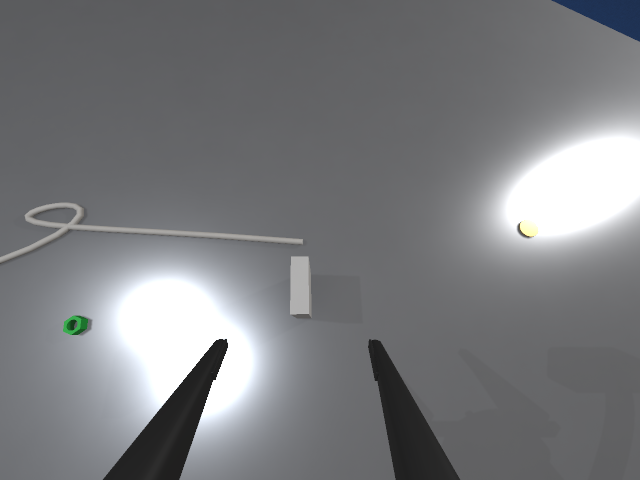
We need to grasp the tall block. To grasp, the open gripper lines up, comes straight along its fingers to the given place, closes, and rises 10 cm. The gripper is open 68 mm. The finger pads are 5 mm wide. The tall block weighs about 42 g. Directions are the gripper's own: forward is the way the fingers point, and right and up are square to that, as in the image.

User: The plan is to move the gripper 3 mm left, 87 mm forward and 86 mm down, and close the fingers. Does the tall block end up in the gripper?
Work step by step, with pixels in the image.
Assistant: Open fingertips: [267, 336] and [341, 336]
Their height above the table: 20 mm
Way in: clear.
Between the pads: nothing. They close 21 mm short of it.
Answer: No.

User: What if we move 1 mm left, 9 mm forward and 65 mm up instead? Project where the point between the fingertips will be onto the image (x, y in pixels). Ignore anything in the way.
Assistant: [293, 208]
